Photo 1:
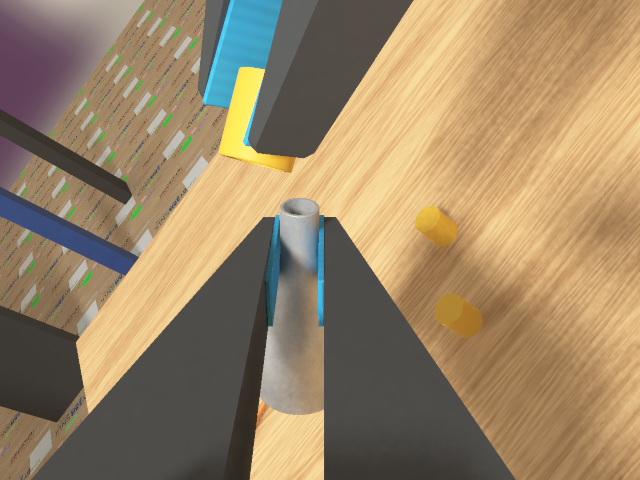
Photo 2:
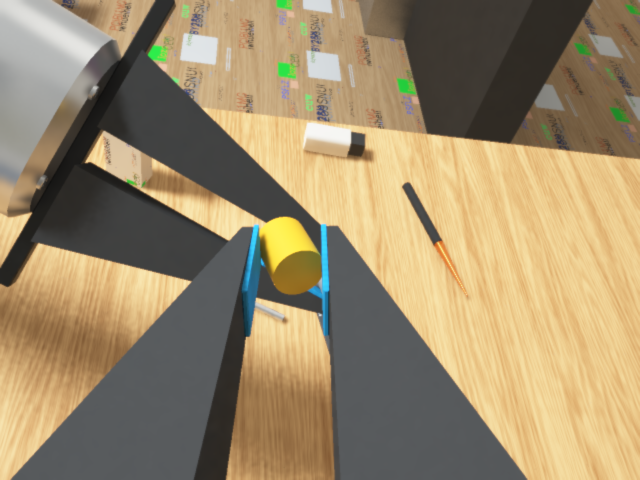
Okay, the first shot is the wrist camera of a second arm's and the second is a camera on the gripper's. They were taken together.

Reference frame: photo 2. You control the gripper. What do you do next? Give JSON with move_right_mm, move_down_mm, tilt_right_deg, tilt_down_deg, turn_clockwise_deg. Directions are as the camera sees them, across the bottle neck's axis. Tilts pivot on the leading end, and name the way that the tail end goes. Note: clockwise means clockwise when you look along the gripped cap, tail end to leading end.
{"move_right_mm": 22.6, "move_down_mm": 23.8, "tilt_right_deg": -16, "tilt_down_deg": -26, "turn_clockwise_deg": 0}
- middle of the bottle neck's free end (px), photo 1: (299, 206)
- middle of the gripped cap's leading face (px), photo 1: (255, 163)
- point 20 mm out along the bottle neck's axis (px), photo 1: (299, 141)
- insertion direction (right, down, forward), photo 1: [-0.02, 0.86, 0.52]
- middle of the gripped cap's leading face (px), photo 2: (279, 238)
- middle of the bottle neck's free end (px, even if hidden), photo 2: (337, 289)
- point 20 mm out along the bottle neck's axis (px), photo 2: (344, 302)
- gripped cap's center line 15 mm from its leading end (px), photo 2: (295, 265)
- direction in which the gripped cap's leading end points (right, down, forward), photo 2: [-0.37, -0.54, 0.75]
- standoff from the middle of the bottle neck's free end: 28.0 mm
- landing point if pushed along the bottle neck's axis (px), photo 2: (276, 227)
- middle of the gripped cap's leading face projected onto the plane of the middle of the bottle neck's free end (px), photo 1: (259, 269)
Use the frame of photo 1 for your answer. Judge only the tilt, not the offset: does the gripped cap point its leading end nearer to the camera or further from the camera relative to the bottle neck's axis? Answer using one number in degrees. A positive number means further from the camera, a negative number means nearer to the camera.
-27
